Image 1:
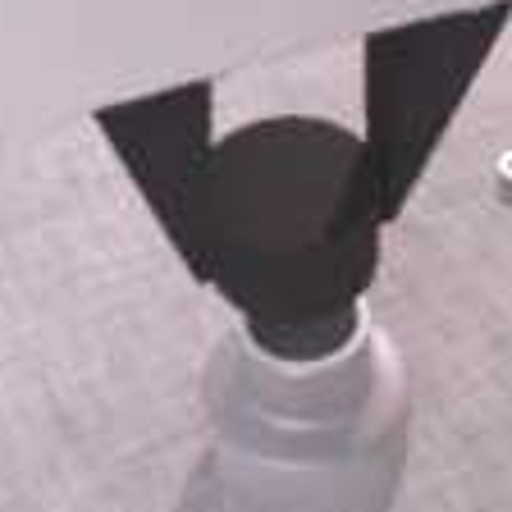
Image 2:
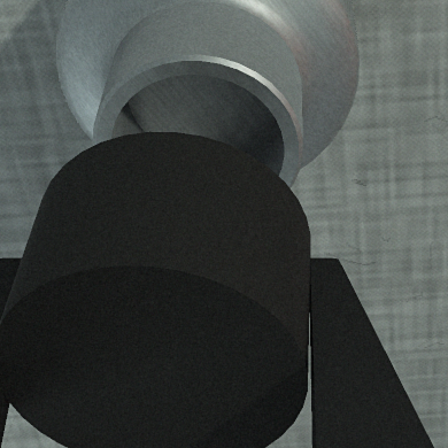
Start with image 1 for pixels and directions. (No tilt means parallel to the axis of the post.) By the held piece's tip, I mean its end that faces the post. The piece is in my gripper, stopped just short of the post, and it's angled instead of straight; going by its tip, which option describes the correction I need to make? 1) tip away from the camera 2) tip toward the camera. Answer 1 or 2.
2
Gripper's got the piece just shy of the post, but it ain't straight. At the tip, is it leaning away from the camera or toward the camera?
Away
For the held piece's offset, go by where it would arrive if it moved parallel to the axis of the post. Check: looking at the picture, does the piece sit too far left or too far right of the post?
Too far left
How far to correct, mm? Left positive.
-1 mm
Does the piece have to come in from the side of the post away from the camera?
No
